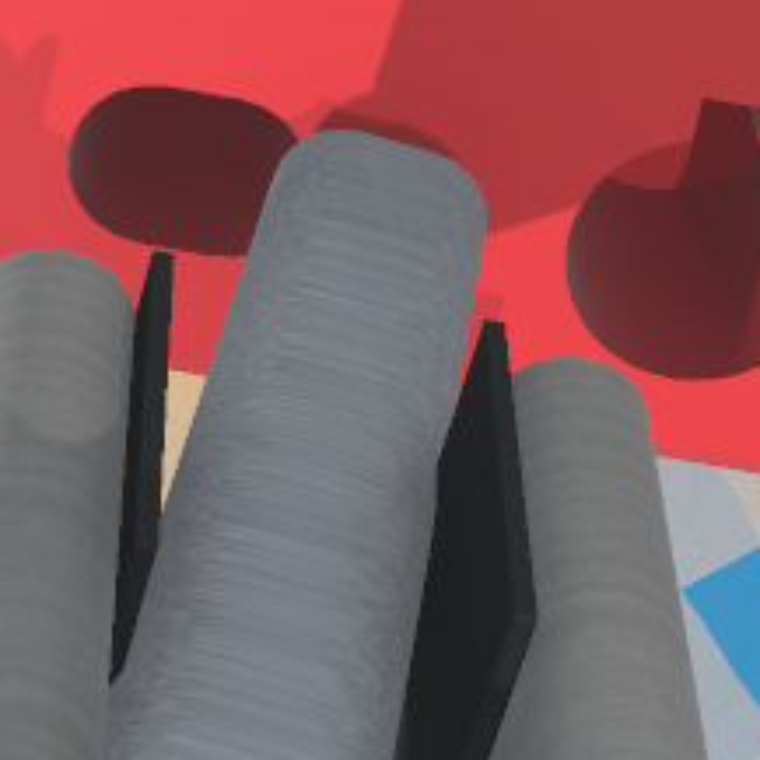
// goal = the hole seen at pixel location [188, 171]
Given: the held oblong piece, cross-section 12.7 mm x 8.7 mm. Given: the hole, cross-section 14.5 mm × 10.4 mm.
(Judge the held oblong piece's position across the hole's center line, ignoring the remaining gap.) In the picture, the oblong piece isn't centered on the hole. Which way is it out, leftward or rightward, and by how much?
Rightward, 11.3 mm
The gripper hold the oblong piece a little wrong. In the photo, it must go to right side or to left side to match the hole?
Left side
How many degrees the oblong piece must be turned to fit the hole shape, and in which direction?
4° counterclockwise
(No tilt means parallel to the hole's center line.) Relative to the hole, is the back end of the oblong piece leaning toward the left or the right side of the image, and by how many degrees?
Toward the left side, 5 degrees
